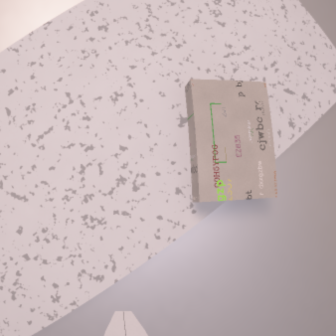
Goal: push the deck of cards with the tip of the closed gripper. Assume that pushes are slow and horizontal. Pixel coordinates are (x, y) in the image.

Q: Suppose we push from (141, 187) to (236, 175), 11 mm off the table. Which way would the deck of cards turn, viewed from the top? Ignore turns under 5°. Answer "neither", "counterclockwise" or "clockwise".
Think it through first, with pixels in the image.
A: In the image, it goes mostly right.
The center of mass is at (231, 140).
The push's line passes below the center of mass.
Pushing right, below the center of mass, turns it counterclockwise.
Answer: counterclockwise
